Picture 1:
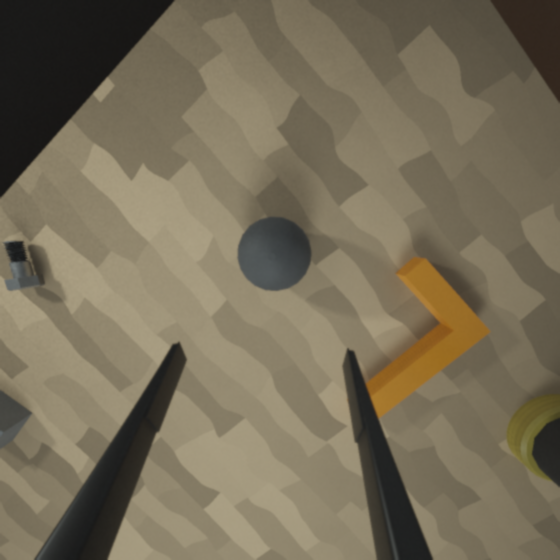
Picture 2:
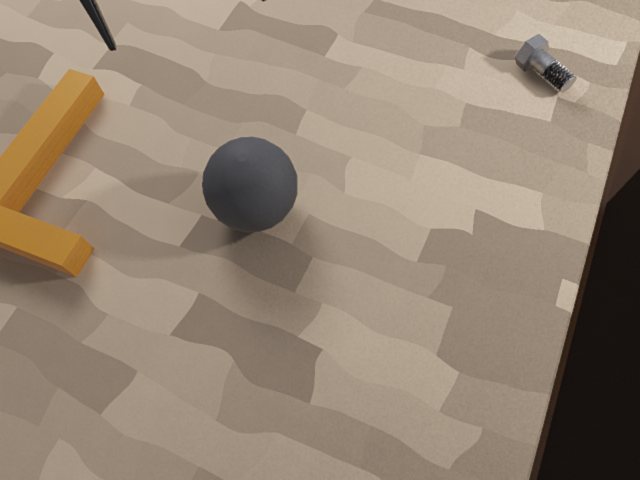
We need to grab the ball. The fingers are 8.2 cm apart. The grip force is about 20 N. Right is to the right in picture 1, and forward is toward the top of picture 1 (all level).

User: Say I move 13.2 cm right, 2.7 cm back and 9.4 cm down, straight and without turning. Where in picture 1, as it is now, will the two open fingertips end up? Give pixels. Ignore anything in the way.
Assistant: (378, 336) and (473, 339)

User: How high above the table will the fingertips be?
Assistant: 4.0 cm

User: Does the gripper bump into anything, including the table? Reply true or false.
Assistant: false
